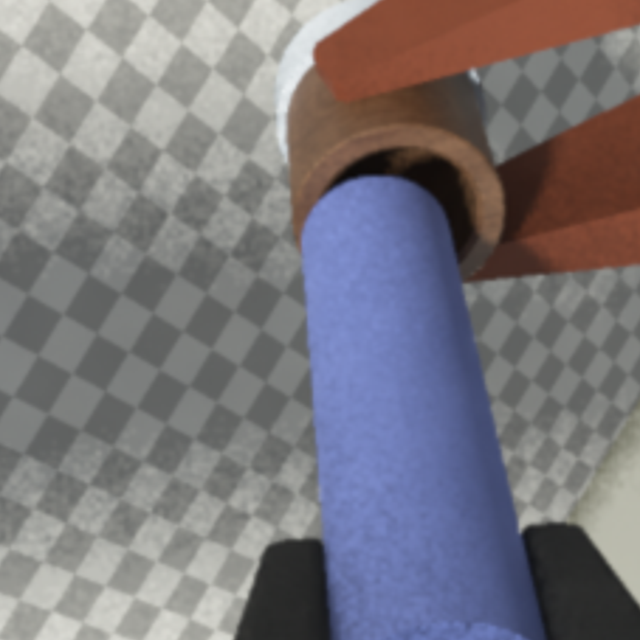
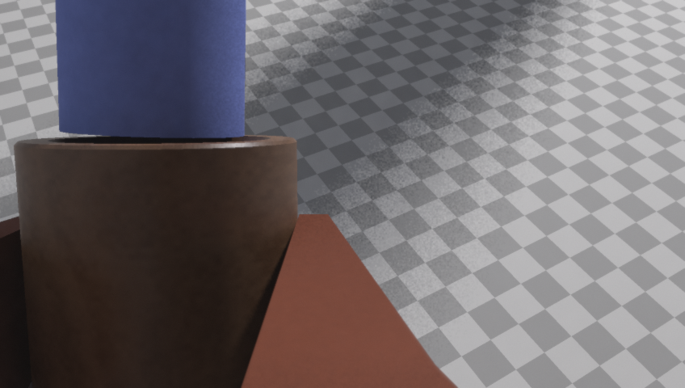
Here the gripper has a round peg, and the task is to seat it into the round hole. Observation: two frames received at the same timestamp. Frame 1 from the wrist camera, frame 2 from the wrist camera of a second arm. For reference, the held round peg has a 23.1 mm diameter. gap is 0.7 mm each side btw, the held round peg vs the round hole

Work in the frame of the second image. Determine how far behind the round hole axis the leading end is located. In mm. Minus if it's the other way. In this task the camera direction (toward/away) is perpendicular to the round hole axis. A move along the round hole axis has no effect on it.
4.9
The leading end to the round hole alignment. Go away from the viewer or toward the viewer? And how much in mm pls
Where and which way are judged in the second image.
Toward, 4.9 mm
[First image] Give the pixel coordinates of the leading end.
(375, 241)
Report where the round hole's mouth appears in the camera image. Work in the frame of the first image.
(399, 220)
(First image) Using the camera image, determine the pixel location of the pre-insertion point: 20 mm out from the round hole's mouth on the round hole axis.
(412, 294)
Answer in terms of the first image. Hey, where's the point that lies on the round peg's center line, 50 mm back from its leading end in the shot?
(406, 443)
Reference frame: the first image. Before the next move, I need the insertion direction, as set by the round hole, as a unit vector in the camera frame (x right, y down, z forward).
[-0.05, -0.64, 0.77]
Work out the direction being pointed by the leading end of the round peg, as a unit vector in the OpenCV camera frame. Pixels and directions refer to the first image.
[-0.05, -0.61, 0.79]
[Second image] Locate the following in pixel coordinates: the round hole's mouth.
(164, 138)
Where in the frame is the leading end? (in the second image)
(155, 132)
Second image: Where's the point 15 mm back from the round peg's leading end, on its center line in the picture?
(155, 16)
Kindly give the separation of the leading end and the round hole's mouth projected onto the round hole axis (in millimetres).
0.6 mm
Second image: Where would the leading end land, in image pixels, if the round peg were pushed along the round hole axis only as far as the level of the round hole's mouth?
(156, 137)
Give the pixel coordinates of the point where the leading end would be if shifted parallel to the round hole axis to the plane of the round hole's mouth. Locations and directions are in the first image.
(375, 239)
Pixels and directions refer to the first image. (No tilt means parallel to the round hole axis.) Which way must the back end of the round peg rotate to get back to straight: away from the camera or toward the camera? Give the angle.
Away from the camera, 2°
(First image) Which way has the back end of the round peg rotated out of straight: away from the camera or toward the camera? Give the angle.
Toward the camera, 2°
